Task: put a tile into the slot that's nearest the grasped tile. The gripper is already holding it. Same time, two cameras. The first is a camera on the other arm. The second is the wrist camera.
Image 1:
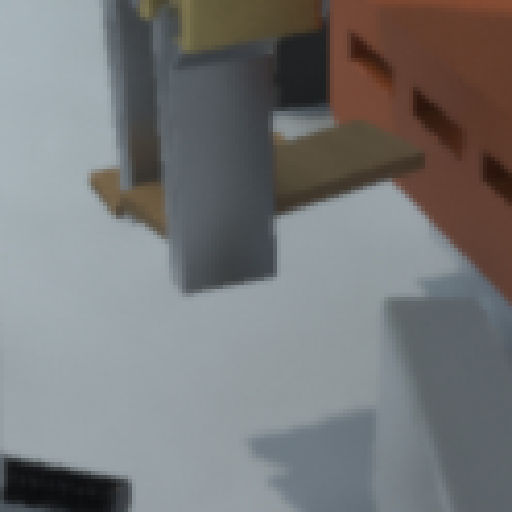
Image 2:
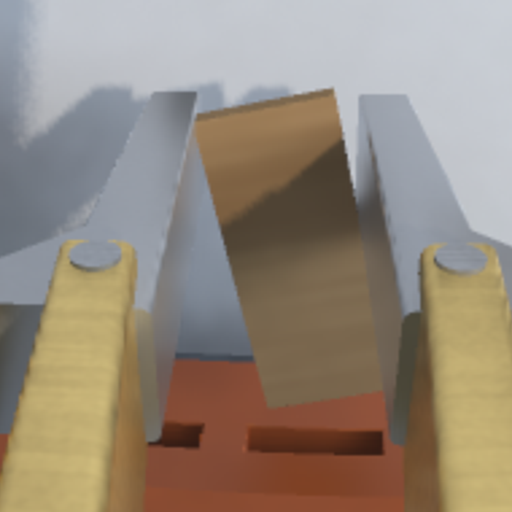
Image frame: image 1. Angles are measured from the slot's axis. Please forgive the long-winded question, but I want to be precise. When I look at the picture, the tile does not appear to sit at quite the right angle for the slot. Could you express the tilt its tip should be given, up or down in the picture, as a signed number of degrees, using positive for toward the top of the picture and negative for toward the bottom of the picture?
-6°
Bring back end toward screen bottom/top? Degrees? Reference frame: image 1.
Toward screen top, 6°
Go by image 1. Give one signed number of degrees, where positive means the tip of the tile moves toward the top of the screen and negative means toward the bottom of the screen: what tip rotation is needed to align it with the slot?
-6
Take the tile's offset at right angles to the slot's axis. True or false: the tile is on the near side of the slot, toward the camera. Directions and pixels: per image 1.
False
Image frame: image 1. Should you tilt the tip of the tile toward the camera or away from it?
toward
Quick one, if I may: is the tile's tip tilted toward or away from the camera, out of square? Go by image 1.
Away
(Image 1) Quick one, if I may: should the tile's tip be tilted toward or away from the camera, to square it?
Toward
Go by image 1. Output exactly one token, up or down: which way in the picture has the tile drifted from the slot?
down
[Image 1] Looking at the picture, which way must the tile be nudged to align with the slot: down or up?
Up
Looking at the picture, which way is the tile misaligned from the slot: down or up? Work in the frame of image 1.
Down
